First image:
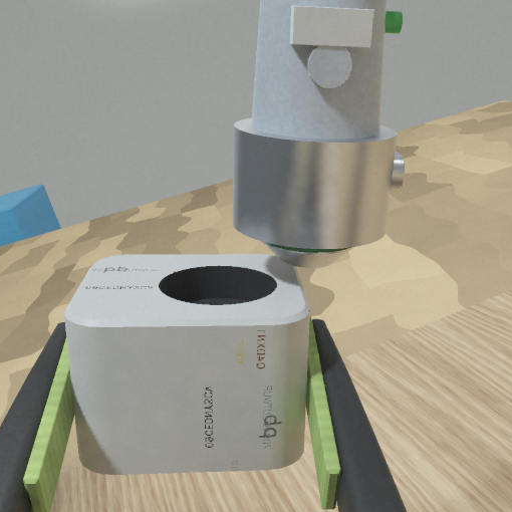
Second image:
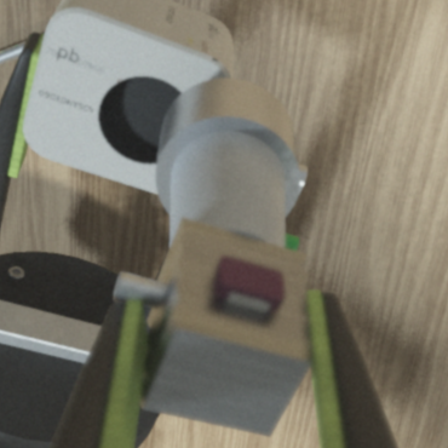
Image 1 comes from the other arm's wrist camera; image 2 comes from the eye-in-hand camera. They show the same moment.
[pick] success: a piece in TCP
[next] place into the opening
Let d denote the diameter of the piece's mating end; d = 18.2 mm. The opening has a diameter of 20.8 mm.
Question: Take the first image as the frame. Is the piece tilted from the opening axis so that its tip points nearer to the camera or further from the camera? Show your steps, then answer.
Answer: If it were straight, the piece would be seen about 73° from end-on
It's seen about 71° from end-on
Its tail end leans 73 - 71 = 2° nearer to the camera, so its tip points further from the camera
Final answer: Further

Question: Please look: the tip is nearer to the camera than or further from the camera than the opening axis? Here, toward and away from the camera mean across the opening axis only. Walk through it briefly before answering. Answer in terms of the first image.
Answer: The first image: tip at (307,258), opening at (218,283)
The second image: tip at (229,125), opening at (147,121)
Let g be the gap along the axis, d the offset away from the first image's camera, and s the offset to the right in the first image
s ≈ 16.1 mm
In the first image it looks 4.6 mm out along the axis: 0.94 g + 0.33 d - 0.02 s = 4.6
In the second image it looks -3.5 mm out along the axis: 0.42 g - 0.9 d + 0.14 s = -3.5
Solving: g = 2.6 mm, d = 7.6 mm
Final answer: Further

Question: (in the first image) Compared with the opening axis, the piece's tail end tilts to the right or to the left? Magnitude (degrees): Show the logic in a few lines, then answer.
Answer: Tip at (307,258)
30 mm back along its center line: (317,90)
If it were straight, that would be at (313,90)
The difference has a component of 3.3 px to the right
At about 5.88 px/mm, that's 3.3 / 5.88 = 0.6 mm
Its tail end leans asin(0.6 / 30) = 1° that way, so its tip points to the left
Final answer: Right, 1°

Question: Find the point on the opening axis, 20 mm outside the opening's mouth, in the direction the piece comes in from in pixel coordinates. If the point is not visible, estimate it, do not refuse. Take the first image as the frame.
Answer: (217,170)

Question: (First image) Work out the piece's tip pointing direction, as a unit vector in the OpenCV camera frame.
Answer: [-0.05, 0.92, 0.40]

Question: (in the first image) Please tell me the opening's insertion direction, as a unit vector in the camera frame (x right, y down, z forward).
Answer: [-0.03, 0.93, 0.36]

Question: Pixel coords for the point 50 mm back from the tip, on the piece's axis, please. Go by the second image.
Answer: (227,260)

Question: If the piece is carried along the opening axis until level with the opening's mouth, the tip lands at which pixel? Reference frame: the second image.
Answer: (229,121)

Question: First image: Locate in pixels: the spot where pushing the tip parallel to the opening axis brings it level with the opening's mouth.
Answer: (306,271)

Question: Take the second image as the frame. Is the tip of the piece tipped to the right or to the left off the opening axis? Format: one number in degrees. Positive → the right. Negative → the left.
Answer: 0

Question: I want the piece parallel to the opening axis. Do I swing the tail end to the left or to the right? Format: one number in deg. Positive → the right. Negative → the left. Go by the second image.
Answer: 0

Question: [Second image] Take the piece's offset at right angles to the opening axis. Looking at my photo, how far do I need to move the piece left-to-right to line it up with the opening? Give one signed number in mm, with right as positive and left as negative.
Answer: -17.6 mm

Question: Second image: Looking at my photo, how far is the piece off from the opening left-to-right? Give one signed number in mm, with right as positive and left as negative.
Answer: +17.6 mm
